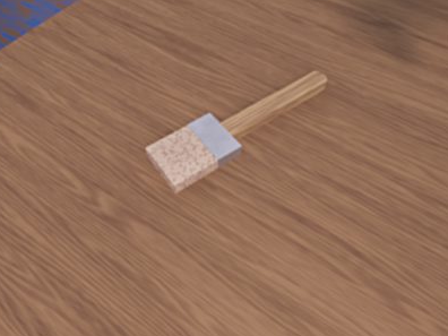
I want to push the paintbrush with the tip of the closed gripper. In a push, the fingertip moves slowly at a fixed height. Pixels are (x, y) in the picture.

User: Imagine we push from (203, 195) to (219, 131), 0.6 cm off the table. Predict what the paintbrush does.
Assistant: It slides, and turns clockwise by about 20° (seen from above).
